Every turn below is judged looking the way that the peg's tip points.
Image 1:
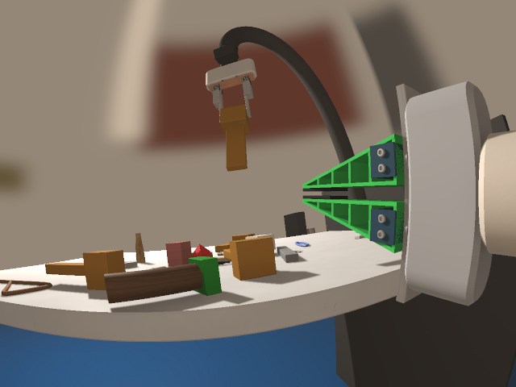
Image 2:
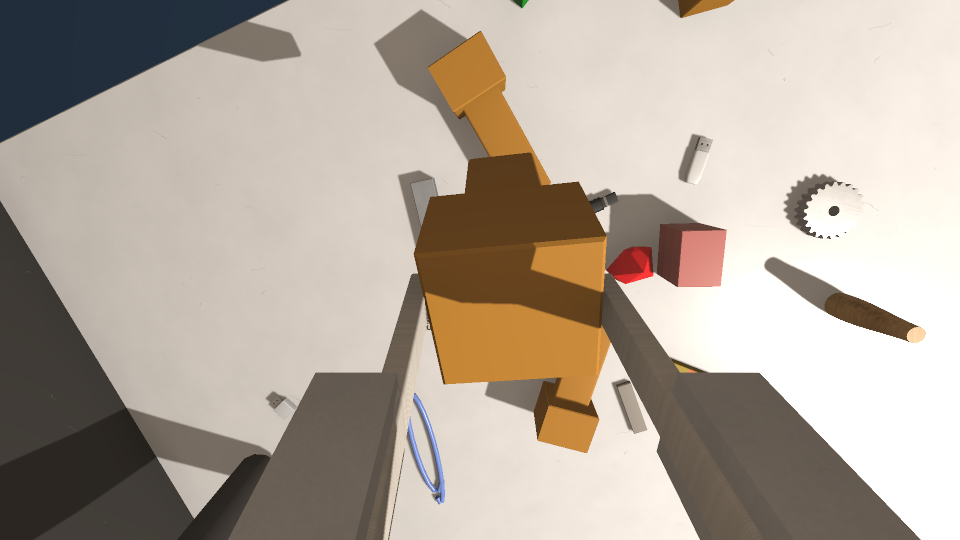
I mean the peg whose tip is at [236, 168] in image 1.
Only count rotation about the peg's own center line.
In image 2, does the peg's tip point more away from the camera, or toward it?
away

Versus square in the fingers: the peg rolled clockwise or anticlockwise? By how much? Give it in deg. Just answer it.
anticlockwise, 7°
